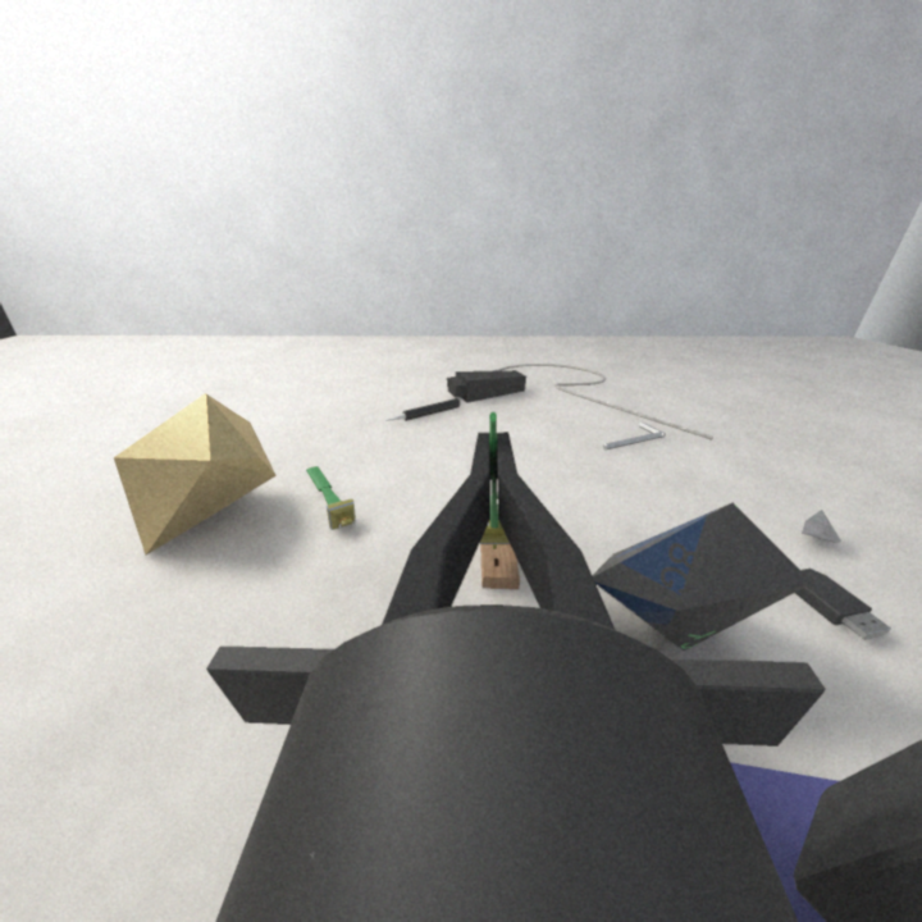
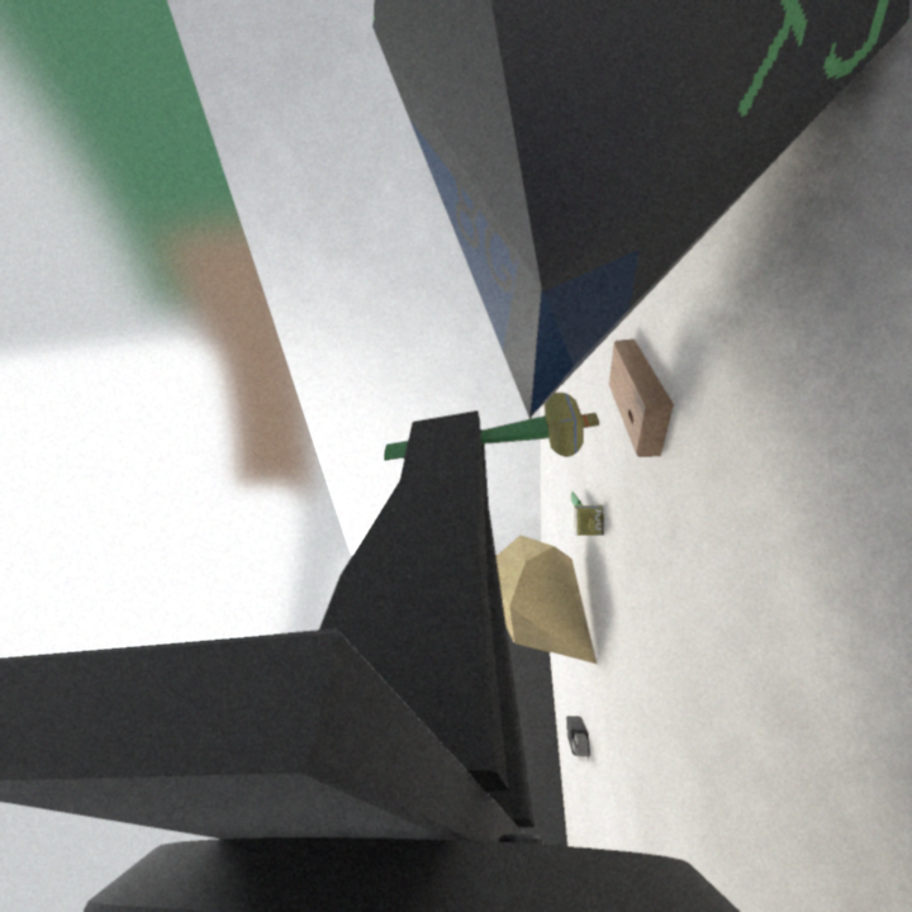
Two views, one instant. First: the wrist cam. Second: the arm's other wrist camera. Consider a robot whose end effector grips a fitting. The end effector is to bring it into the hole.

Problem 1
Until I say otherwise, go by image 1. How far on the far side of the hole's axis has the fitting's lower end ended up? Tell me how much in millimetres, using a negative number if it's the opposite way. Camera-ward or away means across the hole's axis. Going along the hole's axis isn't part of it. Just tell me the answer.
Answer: 2
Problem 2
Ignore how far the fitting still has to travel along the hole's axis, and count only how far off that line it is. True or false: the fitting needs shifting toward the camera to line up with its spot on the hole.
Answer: True
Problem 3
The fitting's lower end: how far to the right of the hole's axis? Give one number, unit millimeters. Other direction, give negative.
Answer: -2
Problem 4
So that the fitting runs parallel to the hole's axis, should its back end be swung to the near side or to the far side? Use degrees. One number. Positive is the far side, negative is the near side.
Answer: 5
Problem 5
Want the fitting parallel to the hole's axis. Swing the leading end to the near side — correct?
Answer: yes
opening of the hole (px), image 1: (496, 562)
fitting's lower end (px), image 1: (494, 545)
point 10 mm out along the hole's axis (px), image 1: (498, 546)
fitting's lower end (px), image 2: (597, 418)
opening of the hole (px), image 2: (630, 416)
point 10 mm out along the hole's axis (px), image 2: (596, 418)
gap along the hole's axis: 9 mm
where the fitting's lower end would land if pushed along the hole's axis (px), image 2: (628, 417)
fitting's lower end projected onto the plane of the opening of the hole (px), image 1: (493, 559)
